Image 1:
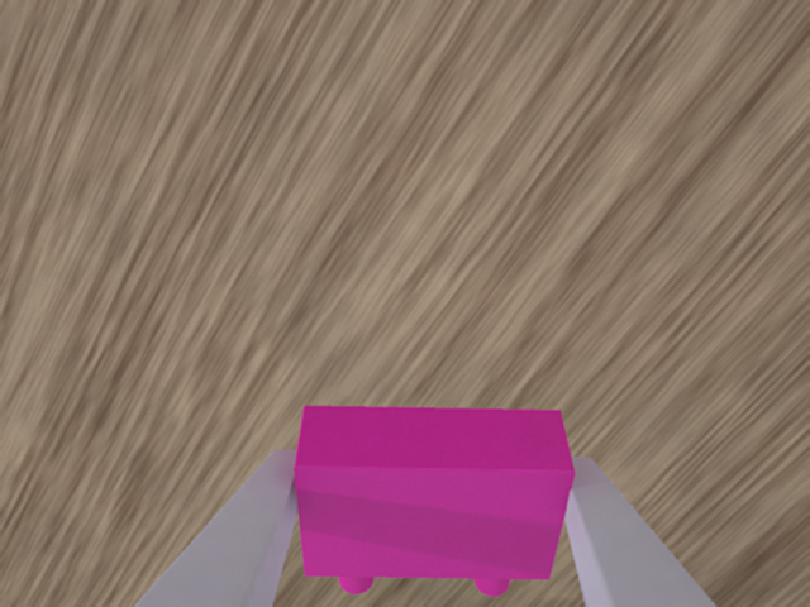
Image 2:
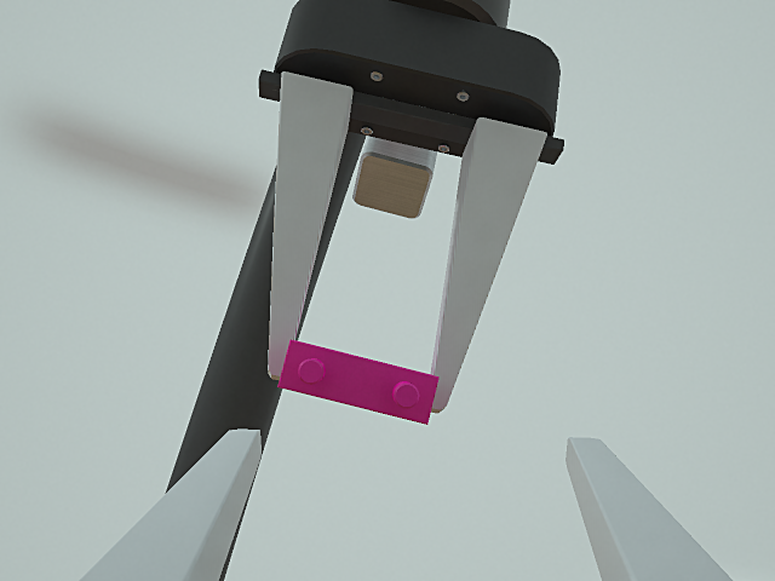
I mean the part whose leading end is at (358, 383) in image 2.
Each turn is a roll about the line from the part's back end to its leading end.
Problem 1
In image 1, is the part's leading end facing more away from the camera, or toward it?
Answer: Away

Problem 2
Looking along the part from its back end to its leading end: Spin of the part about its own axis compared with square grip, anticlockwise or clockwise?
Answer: Anticlockwise

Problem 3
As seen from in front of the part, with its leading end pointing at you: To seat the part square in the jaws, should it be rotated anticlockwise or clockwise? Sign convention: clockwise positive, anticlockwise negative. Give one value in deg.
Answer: -2.2

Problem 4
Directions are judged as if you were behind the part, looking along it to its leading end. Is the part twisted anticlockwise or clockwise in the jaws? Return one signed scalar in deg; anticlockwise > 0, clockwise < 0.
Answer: 2.2

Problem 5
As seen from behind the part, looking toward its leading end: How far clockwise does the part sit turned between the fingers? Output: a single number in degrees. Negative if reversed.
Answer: -2.2
